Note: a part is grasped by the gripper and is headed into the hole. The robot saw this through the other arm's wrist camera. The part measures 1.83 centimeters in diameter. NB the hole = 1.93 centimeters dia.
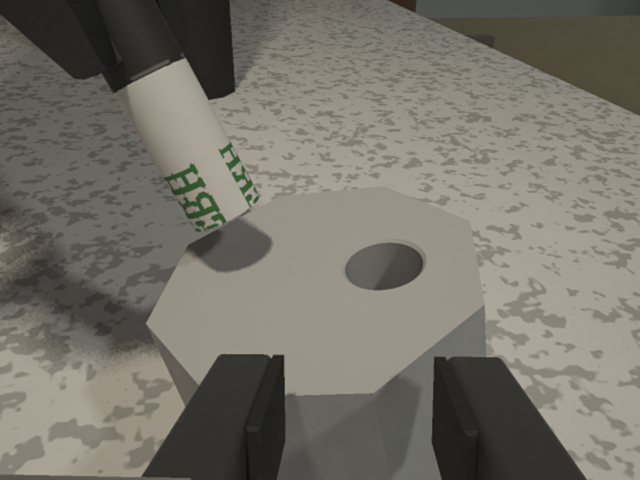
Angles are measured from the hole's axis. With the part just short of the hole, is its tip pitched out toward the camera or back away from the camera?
Out toward the camera

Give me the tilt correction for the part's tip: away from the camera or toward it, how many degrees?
Away from the camera, 14°

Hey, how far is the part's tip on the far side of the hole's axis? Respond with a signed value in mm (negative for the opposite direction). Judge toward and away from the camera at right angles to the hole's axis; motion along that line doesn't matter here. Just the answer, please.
16.2

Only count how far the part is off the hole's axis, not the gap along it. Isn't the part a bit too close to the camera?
No

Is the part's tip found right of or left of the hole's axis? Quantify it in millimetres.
34.6 mm left

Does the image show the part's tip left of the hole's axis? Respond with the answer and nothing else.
Yes

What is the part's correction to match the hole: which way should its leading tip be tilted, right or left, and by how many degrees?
Left, 14 degrees

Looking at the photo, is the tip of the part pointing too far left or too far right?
It's pointing too far right.

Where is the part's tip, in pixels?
(227, 213)

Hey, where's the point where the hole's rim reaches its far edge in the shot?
(374, 241)

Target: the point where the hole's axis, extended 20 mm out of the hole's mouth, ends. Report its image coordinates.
(372, 192)

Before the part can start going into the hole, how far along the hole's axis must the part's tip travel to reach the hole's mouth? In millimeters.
14.2 mm

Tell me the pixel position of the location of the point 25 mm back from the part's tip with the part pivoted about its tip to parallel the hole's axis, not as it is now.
(198, 120)

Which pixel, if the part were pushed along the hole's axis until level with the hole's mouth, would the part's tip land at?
(242, 258)
